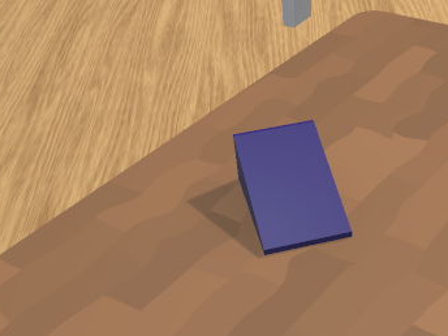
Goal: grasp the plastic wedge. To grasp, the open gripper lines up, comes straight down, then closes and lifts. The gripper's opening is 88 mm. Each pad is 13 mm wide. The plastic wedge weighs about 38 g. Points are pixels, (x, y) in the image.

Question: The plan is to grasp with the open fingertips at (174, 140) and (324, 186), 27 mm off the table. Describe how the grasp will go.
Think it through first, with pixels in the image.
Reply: Way in: clear.
Between the pads: nothing. They close 5 mm short of it.
Answer: The fingers miss it, and close on air.
